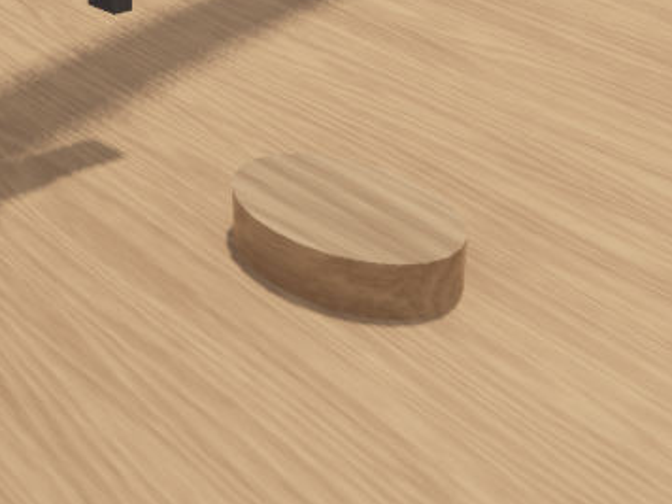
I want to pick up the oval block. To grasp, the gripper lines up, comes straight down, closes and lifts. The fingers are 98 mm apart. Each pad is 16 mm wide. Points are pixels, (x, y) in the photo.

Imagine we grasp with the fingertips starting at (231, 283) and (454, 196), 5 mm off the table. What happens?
It's held firmly, and lifts cleanly.
